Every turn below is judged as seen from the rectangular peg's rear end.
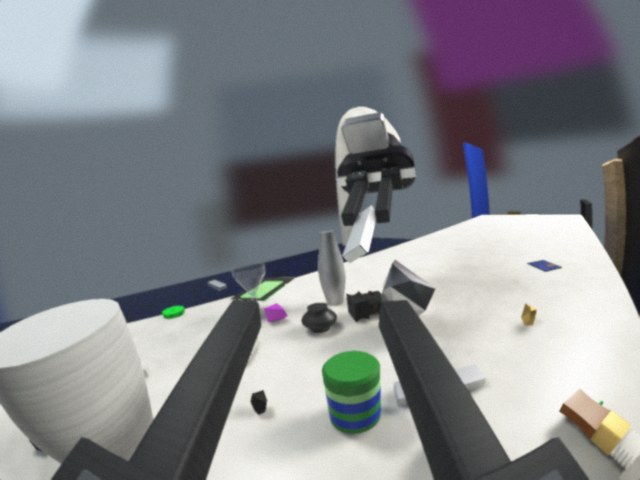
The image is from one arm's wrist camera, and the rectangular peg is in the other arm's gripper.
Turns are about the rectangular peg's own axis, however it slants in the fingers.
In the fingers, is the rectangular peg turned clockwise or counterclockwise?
Clockwise
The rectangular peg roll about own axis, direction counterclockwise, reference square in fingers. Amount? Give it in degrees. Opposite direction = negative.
-32
